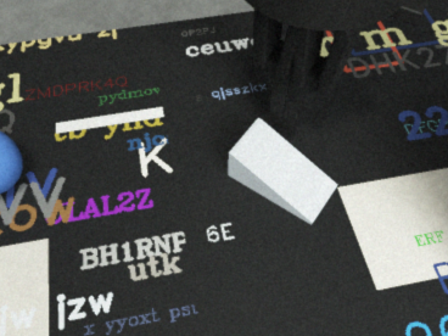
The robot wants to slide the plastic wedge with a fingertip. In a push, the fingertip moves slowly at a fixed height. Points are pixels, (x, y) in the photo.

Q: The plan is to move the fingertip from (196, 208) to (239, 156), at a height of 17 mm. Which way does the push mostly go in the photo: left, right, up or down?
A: up

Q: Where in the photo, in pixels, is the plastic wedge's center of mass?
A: (272, 167)

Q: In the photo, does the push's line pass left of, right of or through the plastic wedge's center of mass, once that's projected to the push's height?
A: Left of it

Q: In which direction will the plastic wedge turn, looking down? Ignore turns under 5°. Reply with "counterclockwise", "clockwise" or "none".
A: clockwise
